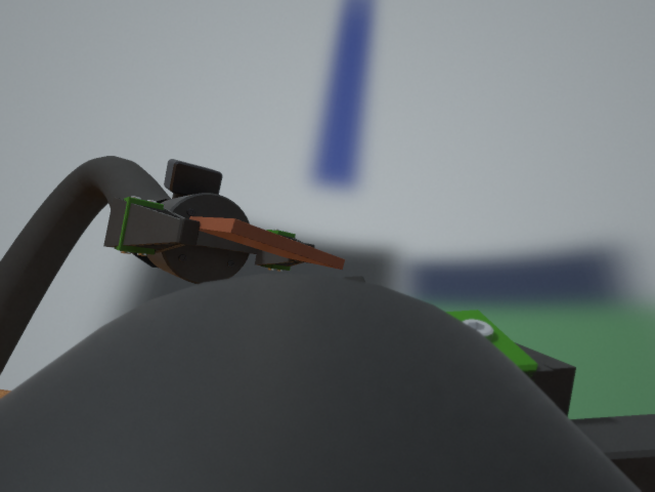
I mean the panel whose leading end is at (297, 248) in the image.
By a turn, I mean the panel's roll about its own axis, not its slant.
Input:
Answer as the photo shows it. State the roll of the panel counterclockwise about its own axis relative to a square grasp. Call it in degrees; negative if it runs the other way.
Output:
-7
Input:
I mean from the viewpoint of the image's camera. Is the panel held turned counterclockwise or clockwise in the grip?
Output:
Clockwise
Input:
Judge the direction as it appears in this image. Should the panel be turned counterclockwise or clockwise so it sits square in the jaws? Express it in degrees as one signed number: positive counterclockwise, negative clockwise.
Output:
7
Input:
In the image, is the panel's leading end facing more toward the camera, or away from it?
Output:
Toward
